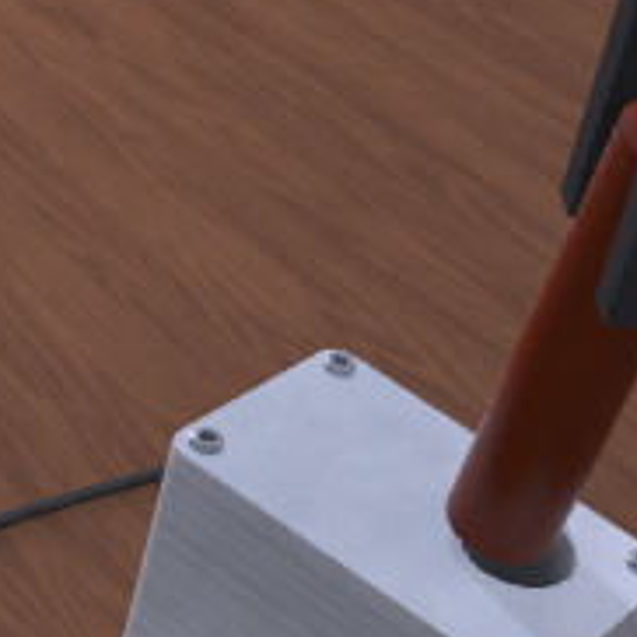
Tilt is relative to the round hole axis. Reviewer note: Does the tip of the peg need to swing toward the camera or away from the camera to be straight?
The tip needs to swing 6° toward the camera.
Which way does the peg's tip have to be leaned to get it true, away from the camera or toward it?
Toward
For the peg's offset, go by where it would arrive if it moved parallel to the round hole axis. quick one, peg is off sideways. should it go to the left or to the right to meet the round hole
to the right
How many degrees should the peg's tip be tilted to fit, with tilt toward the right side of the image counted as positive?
5°
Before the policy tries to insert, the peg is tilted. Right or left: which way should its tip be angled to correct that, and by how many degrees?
Right, 5 degrees
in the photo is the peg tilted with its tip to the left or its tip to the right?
left
